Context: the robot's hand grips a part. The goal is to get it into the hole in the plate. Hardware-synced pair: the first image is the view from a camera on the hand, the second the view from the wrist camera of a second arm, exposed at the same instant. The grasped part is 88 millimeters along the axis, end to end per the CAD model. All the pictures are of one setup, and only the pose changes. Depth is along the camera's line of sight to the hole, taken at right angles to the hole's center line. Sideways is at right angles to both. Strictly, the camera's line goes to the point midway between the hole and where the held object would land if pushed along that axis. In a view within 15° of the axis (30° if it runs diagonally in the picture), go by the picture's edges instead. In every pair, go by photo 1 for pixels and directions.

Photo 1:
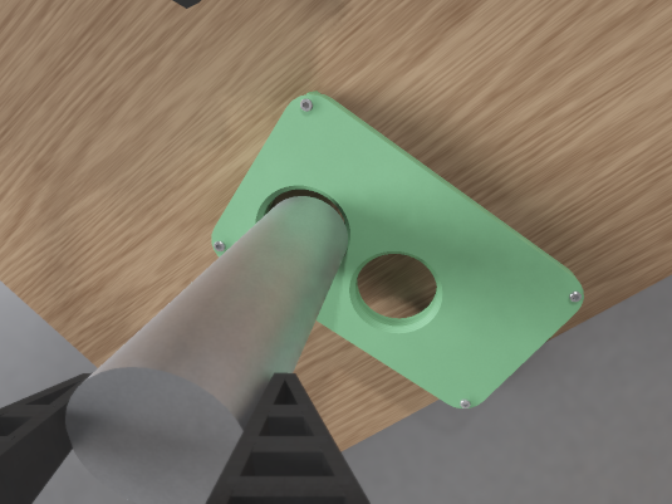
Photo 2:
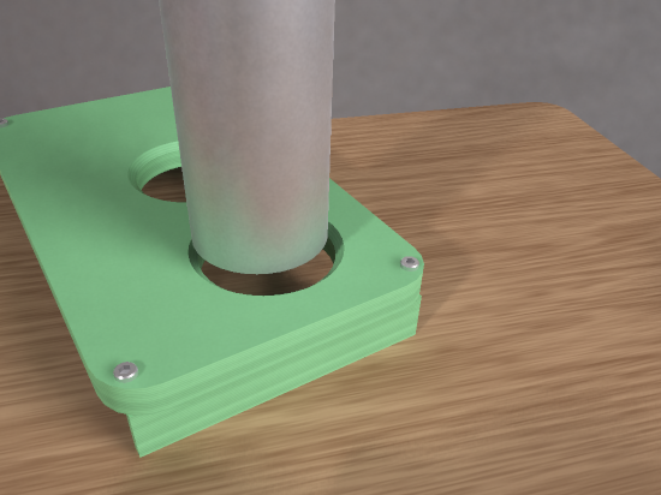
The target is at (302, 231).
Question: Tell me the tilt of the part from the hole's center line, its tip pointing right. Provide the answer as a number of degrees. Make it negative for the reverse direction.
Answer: 0
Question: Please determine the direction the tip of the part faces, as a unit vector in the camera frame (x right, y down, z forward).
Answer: [0.08, -0.32, 0.95]

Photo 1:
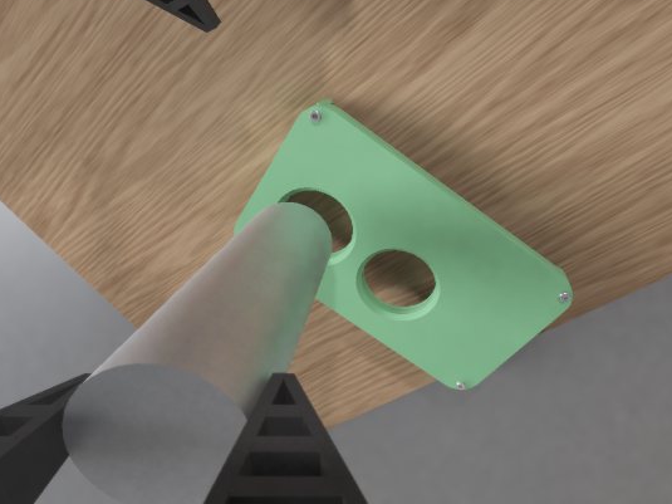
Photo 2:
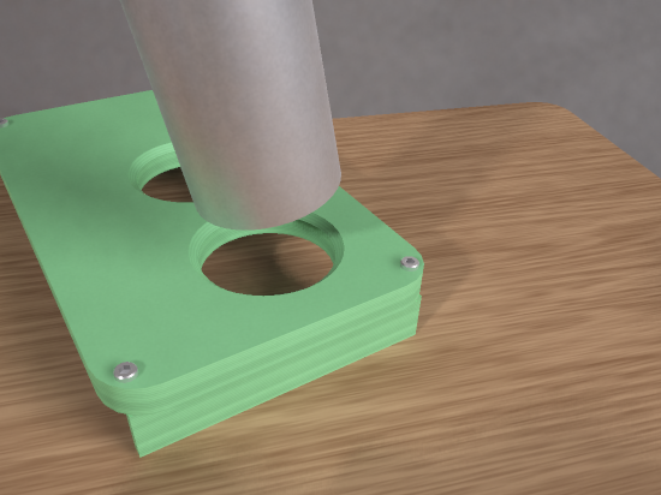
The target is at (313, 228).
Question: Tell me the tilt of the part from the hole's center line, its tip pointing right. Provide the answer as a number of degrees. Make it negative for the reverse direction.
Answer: -3
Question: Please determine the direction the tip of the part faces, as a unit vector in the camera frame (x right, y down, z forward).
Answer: [0.00, -0.29, 0.96]

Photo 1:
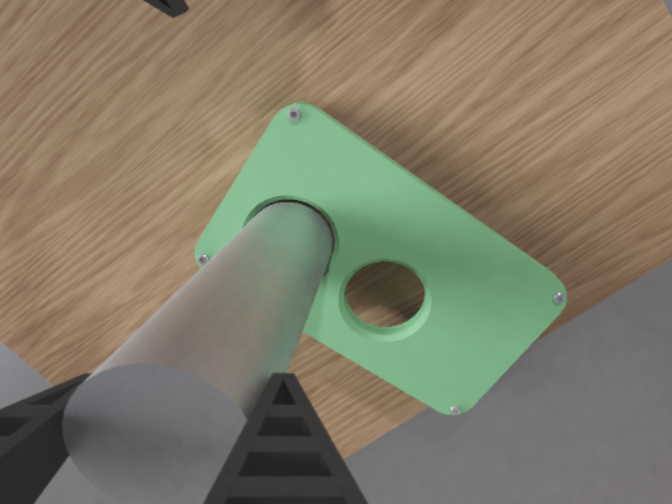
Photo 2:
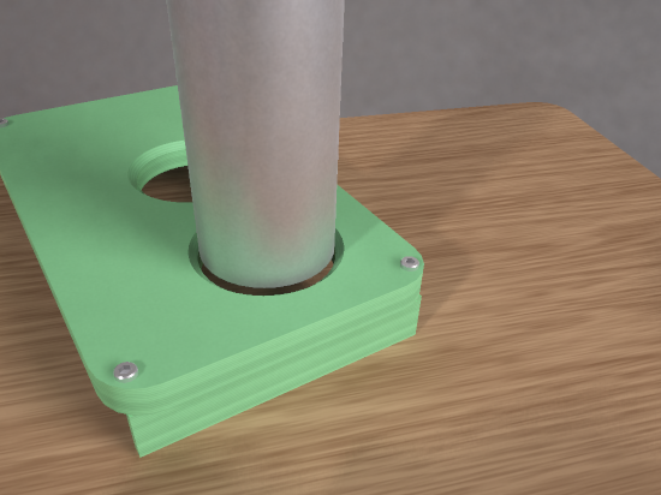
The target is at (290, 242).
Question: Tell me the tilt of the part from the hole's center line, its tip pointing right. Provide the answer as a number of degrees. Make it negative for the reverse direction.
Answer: 0
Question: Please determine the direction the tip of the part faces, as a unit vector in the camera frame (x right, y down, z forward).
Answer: [0.00, -0.29, 0.96]

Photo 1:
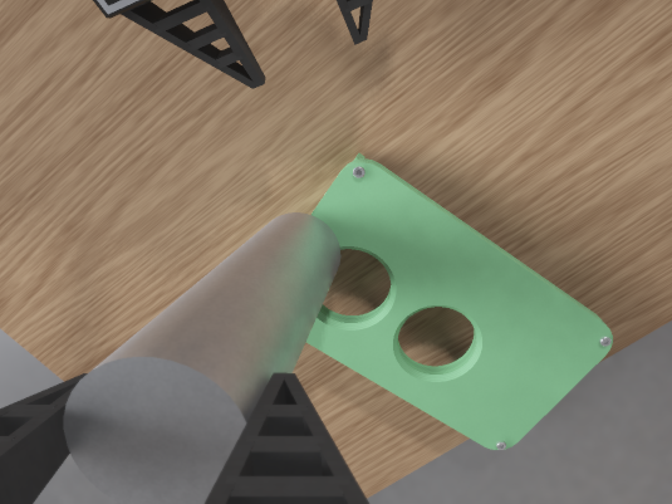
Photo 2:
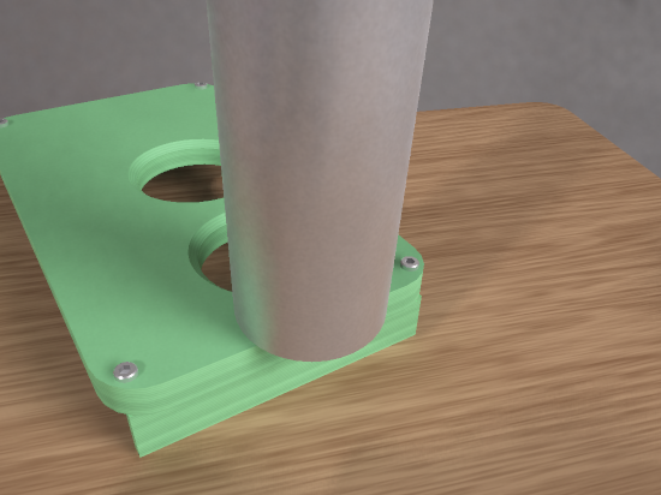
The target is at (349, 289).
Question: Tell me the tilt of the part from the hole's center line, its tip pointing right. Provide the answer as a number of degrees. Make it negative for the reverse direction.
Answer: 3
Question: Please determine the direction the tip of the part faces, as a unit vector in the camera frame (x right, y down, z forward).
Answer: [0.04, -0.23, 0.97]

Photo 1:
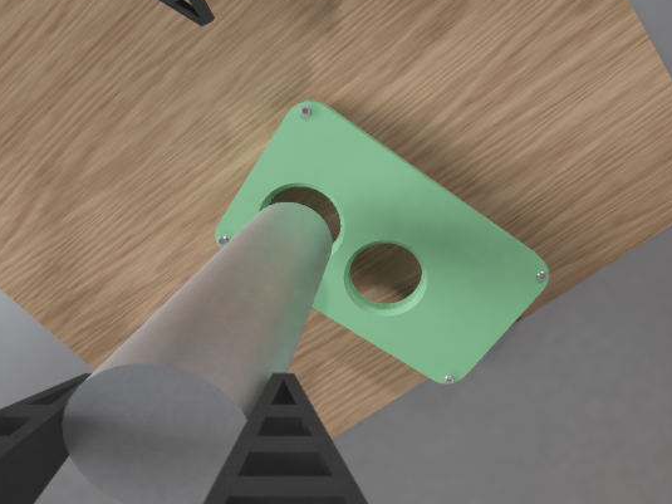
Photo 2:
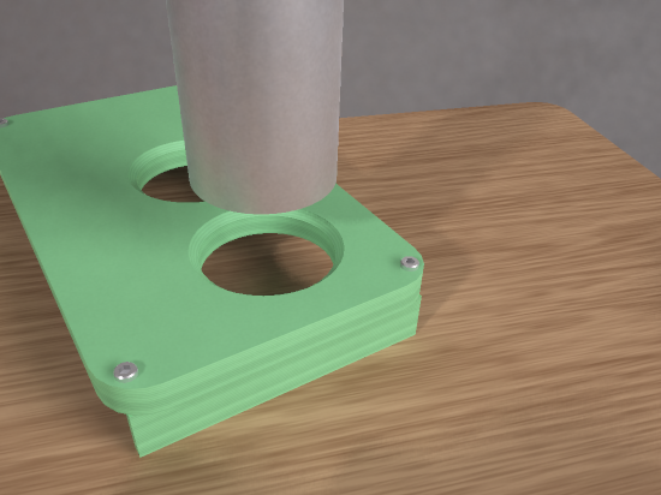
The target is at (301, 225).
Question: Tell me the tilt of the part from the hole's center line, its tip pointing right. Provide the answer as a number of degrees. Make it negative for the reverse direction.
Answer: 0
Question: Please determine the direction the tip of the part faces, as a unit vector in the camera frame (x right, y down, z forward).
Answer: [0.00, -0.29, 0.96]

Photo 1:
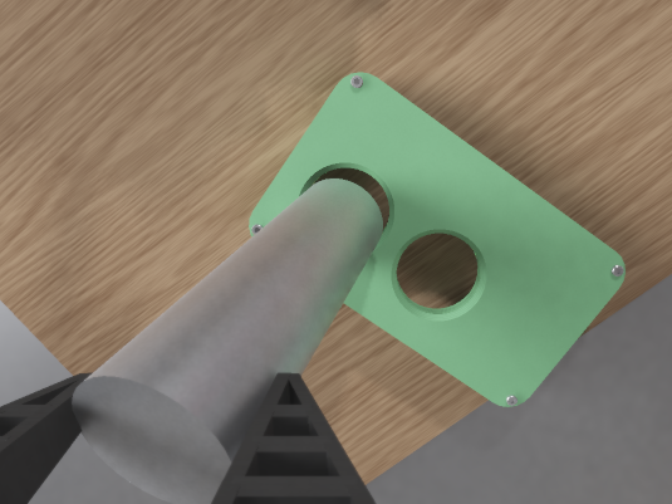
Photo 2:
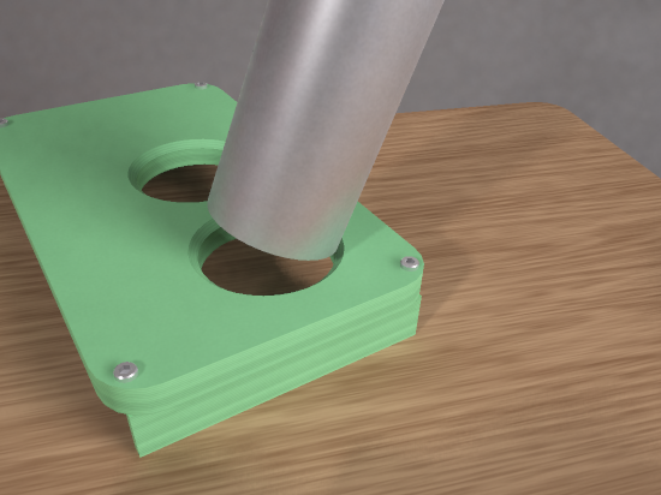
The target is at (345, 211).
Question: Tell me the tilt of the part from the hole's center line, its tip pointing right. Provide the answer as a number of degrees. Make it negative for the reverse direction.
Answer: 14
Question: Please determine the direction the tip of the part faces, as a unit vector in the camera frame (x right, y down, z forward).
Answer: [0.25, -0.40, 0.88]
